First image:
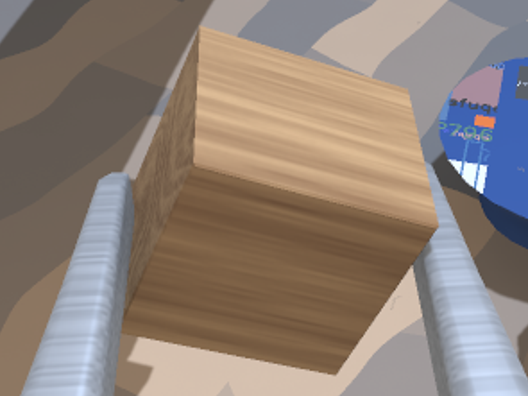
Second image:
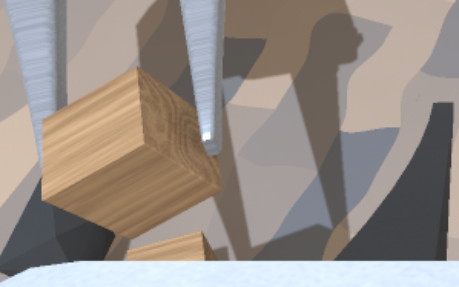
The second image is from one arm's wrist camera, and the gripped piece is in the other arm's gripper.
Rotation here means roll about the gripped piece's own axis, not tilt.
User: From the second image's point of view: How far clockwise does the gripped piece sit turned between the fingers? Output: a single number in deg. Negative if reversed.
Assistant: -23

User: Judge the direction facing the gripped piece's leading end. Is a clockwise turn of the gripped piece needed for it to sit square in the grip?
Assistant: yes

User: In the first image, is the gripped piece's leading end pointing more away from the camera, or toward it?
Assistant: away

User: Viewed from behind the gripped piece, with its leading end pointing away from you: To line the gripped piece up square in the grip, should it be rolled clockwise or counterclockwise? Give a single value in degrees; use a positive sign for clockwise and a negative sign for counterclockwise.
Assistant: -23
